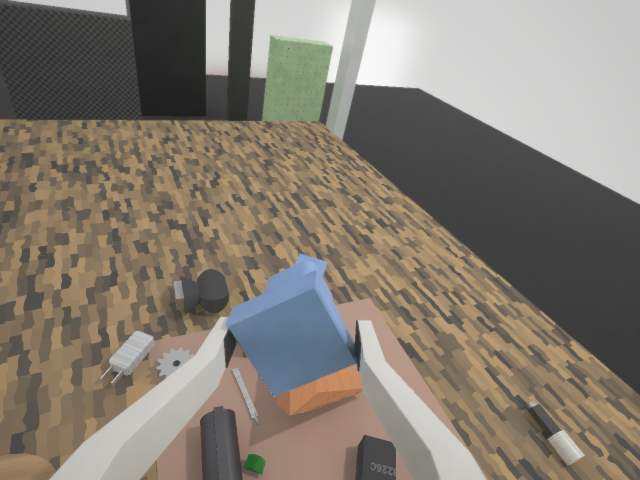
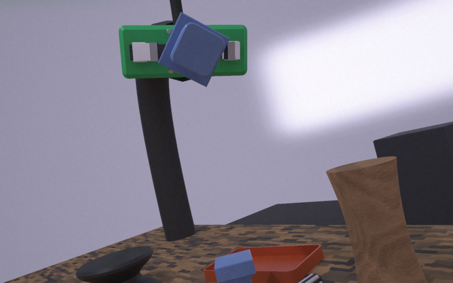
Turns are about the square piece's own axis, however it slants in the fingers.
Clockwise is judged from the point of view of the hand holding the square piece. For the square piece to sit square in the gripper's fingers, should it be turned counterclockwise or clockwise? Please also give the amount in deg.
Clockwise, 27.7°
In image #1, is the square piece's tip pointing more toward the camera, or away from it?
Away
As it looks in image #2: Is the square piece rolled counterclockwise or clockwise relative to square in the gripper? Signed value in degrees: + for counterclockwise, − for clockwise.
-27.7
